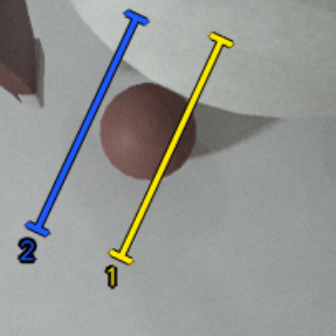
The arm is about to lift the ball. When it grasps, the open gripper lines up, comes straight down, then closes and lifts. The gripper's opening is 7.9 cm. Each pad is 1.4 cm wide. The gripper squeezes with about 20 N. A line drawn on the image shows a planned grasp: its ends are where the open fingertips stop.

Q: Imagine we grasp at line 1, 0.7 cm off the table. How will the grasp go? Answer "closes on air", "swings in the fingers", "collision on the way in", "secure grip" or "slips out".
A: secure grip
